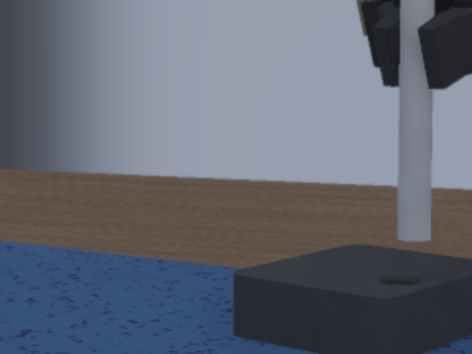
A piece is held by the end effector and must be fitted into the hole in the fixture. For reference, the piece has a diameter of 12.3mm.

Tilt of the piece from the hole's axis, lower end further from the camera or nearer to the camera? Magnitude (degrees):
0°
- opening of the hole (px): (399, 280)
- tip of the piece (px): (413, 238)
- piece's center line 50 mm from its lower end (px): (415, 103)
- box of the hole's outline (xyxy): [379, 276, 418, 284]
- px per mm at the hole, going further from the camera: 0.5
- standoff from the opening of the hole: 15.8 mm
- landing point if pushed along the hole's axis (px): (413, 281)
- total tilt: 0°
